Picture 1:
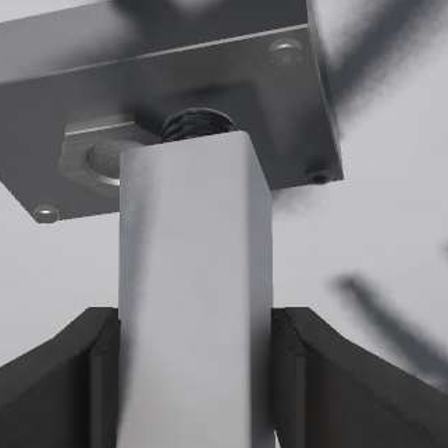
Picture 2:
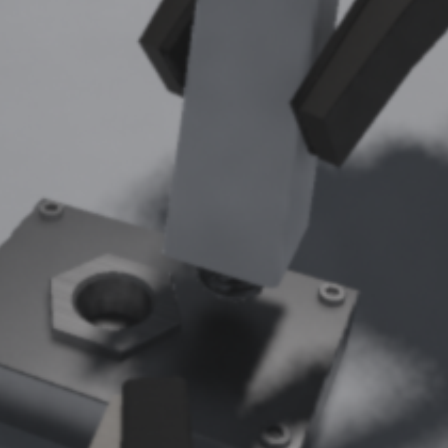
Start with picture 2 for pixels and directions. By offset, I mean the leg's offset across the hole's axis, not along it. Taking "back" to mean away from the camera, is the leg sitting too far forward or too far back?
too far back

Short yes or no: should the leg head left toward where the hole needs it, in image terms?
Yes

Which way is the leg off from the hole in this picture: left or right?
right
